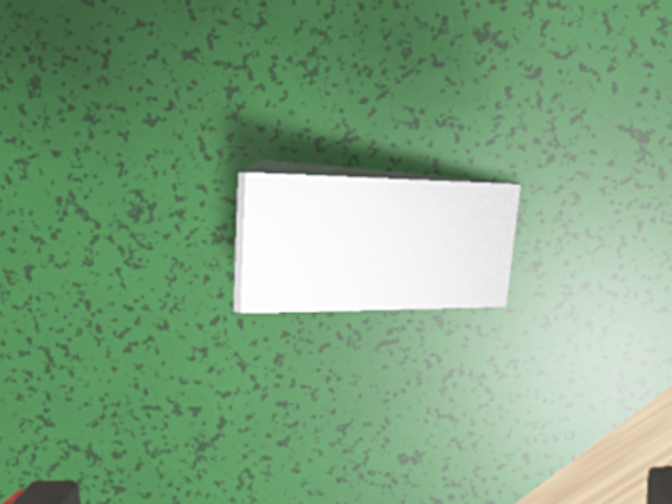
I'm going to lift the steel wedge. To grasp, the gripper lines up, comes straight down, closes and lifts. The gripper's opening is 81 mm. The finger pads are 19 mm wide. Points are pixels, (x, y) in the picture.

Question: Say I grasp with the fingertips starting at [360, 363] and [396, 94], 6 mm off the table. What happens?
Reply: It's held firmly, and lifts cleanly.
